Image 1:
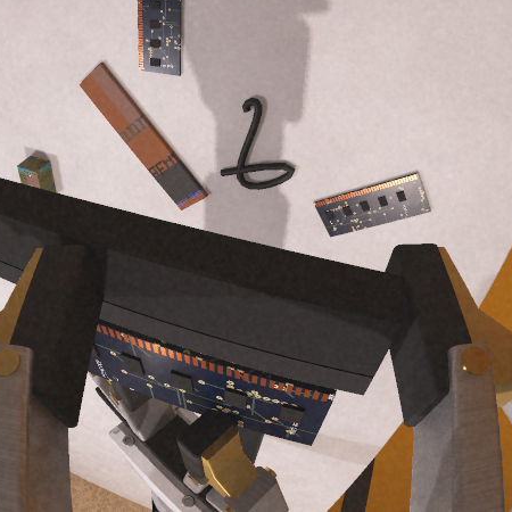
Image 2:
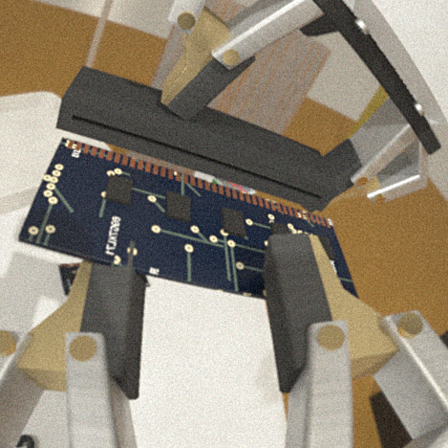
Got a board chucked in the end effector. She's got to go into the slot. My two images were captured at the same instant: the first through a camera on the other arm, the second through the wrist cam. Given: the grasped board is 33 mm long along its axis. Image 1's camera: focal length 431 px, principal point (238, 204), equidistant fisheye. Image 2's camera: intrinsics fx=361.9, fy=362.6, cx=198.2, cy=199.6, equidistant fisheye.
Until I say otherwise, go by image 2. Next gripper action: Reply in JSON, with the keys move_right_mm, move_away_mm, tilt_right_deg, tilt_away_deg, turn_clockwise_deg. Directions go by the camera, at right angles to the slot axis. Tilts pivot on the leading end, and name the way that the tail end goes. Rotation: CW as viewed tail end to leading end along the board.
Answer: {"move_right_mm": 0.0, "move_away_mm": -0.1, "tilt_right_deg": 0, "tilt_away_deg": 0, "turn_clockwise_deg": 0}

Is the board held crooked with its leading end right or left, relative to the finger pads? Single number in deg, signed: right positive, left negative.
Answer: 0

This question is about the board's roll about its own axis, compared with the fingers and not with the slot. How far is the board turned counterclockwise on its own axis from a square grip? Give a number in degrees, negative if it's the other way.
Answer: -25

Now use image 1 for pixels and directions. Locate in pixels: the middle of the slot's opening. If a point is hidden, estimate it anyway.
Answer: (156, 316)

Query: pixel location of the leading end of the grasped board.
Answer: (162, 343)

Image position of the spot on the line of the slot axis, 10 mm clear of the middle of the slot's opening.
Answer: (161, 342)

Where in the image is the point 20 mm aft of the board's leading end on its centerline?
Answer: (171, 383)

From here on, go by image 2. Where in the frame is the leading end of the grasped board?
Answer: (211, 183)

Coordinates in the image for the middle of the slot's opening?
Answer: (209, 160)

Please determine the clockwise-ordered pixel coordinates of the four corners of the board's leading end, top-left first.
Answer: (69, 138), (326, 218), (323, 221), (68, 143)

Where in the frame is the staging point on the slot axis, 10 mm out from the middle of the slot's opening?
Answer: (211, 182)

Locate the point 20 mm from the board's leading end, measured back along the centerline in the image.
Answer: (215, 240)

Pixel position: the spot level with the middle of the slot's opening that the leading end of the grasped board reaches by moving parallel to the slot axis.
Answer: (209, 160)

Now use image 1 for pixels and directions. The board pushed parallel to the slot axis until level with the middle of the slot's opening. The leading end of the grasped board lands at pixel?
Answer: (156, 316)
